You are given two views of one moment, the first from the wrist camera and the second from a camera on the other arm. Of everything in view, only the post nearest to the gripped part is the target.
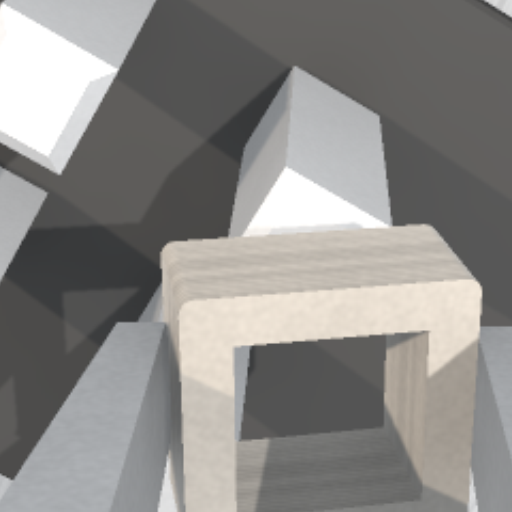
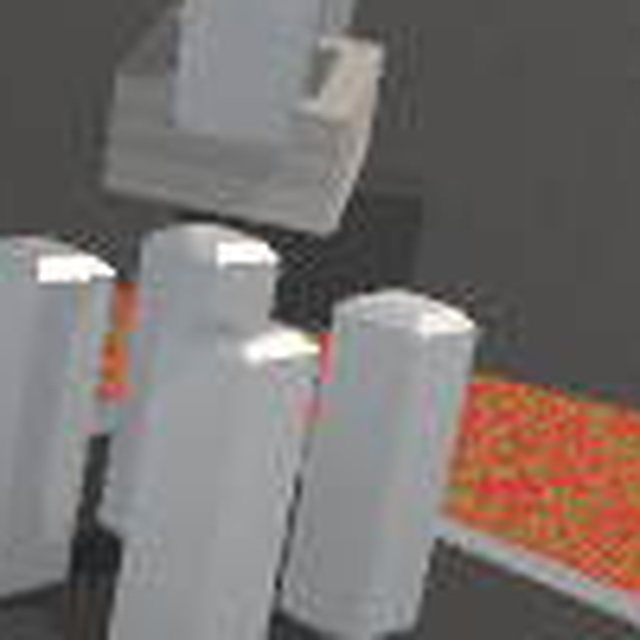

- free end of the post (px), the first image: (306, 254)
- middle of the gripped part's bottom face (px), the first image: (300, 358)
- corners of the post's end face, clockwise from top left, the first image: (291, 197), (367, 240), (321, 308), (247, 267)
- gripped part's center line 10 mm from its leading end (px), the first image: (322, 406)
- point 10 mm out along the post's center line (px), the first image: (305, 292)
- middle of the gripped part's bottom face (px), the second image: (238, 171)
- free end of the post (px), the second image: (243, 323)
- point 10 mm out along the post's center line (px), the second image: (258, 240)
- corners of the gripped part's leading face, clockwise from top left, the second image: (154, 110), (366, 154), (331, 238), (100, 189)
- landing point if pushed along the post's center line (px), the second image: (213, 316)
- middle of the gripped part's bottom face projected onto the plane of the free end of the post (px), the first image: (303, 285)
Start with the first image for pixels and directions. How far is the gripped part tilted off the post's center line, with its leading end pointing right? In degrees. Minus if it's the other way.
-12
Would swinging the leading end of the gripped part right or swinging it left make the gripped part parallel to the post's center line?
right
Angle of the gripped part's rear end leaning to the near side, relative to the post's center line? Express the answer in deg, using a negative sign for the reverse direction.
1
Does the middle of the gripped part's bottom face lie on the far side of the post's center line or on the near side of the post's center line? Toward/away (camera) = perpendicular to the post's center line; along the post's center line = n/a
far side
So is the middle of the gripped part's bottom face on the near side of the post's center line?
no
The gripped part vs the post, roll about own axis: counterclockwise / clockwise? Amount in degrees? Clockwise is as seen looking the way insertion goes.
31° counterclockwise
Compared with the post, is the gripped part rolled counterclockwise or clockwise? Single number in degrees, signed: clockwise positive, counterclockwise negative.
-31
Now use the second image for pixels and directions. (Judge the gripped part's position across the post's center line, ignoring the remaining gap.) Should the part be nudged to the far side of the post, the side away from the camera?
No
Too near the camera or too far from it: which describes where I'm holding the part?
Too far from it.
